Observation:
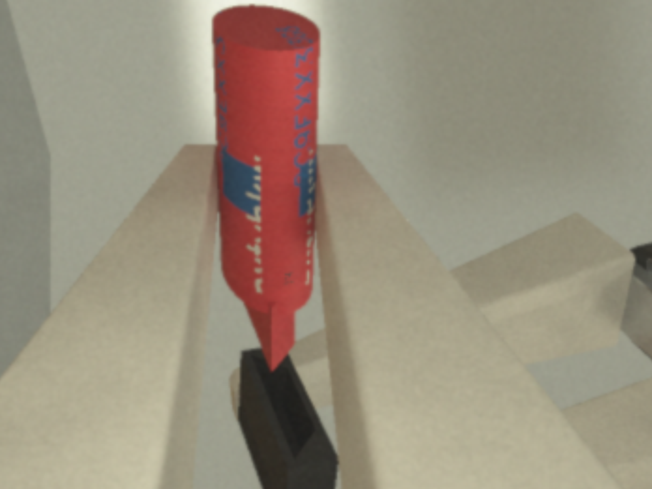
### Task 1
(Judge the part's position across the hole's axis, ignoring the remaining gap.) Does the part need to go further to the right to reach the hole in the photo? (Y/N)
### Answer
Y
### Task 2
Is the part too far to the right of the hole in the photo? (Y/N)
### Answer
N
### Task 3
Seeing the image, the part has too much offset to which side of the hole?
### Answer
The left
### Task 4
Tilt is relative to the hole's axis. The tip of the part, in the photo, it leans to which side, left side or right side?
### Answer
right
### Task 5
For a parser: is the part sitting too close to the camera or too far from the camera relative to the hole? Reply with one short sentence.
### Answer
It is too far from the camera.
